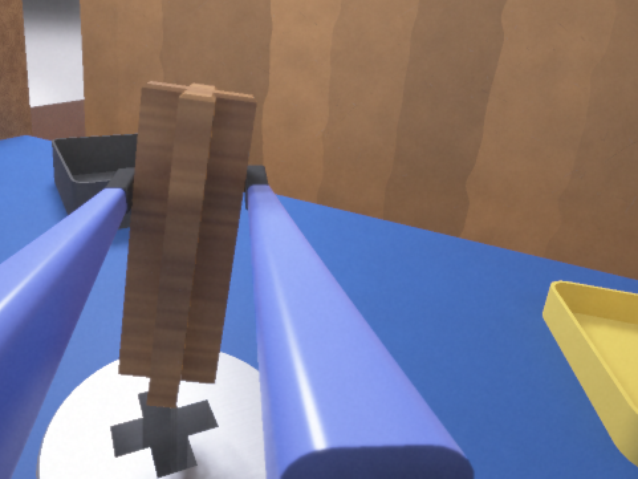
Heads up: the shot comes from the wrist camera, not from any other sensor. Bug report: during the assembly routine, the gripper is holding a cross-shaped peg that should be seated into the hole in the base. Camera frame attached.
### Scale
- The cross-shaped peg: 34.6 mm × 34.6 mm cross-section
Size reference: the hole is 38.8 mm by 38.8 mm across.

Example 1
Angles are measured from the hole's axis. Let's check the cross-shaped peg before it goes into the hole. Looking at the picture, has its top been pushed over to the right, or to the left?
Right

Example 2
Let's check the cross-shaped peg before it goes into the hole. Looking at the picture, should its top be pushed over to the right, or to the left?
Left

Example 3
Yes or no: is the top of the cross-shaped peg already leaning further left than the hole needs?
no

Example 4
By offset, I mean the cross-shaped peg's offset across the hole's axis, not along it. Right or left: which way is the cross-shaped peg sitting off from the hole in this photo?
right

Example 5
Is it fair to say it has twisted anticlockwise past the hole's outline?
No

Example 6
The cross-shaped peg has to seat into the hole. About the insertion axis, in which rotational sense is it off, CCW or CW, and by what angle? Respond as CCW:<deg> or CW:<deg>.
CW:21
